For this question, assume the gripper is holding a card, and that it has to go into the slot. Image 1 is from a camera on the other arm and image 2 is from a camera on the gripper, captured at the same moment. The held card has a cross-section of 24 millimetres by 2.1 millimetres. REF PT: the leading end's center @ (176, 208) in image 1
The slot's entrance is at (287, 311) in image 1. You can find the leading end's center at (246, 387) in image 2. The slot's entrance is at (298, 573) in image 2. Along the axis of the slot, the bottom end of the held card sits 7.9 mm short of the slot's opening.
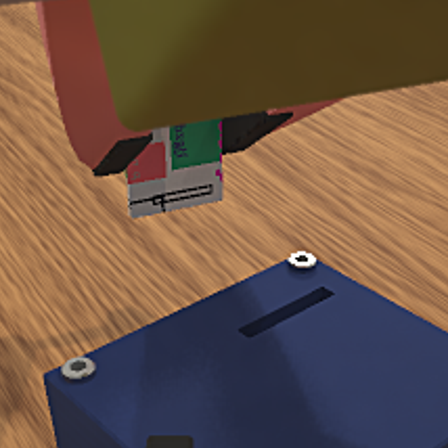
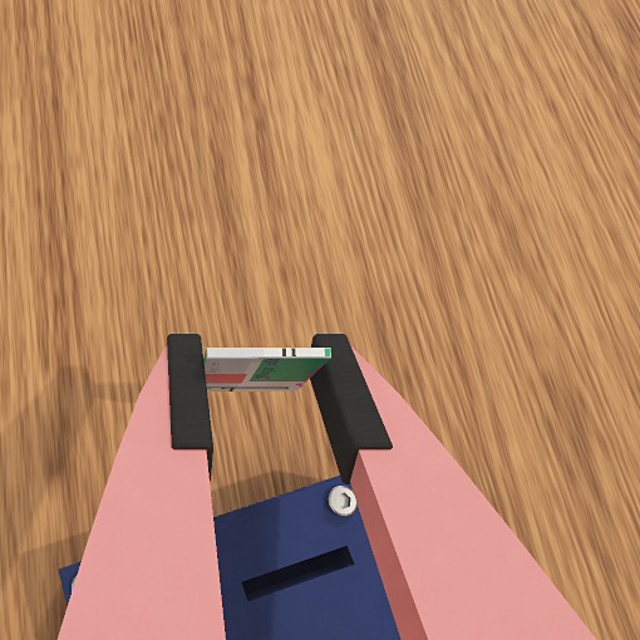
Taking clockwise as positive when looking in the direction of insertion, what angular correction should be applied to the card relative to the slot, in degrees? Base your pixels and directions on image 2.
-17°

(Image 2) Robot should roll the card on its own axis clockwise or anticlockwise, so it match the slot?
anticlockwise

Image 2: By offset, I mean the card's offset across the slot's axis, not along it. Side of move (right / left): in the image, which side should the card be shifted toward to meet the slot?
Right

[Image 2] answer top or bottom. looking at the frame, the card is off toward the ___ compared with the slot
top

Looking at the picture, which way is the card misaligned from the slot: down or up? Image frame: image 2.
Up
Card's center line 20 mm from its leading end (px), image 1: (172, 130)
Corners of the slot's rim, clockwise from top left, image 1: (236, 329), (322, 286), (335, 293), (249, 338)
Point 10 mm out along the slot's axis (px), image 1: (288, 273)
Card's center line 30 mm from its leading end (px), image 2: (267, 355)
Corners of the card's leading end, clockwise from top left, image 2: (196, 382), (295, 382), (296, 391), (196, 391)
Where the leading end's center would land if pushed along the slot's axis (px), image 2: (241, 393)
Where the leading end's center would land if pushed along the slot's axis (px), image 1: (178, 236)
